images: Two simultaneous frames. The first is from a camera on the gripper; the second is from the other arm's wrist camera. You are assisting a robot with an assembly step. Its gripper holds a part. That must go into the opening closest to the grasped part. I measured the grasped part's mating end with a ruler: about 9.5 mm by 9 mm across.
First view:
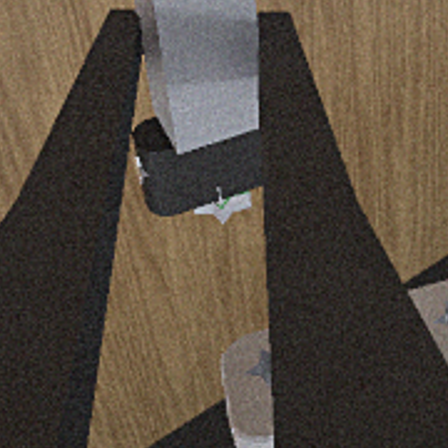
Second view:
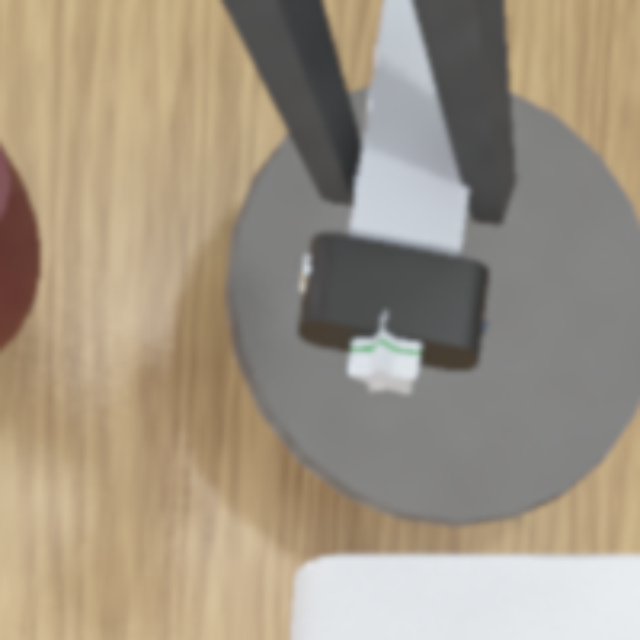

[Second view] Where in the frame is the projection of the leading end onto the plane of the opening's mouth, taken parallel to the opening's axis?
(372, 613)
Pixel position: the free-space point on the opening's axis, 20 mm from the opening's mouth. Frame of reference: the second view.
(389, 477)
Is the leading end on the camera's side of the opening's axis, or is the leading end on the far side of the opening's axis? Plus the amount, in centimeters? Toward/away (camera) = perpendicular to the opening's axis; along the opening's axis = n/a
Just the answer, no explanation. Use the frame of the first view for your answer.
0.01 cm to the camera's side
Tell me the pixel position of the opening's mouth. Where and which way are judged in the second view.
(382, 614)
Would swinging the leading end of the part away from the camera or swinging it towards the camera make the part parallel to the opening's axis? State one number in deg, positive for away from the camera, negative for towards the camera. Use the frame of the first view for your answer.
-10
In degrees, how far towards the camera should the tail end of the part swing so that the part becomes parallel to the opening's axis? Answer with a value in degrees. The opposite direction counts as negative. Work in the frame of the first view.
-10
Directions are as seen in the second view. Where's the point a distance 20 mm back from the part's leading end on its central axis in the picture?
(402, 249)
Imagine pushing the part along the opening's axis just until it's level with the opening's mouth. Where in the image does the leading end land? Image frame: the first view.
(267, 368)
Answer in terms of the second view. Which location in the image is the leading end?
(384, 381)
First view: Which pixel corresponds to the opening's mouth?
(274, 366)
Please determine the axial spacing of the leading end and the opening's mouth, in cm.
3.50
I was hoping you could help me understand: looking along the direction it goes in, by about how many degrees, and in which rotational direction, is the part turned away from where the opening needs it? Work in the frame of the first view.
13° counterclockwise
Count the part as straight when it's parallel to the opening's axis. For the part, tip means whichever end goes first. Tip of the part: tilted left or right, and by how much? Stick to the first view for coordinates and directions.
Left by 6°
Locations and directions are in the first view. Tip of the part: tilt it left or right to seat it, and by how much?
Right by 6°
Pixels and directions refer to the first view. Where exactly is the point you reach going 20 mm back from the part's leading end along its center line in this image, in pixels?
(208, 108)
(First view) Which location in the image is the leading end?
(222, 204)
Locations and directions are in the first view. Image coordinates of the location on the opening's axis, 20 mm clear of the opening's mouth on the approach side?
(249, 275)
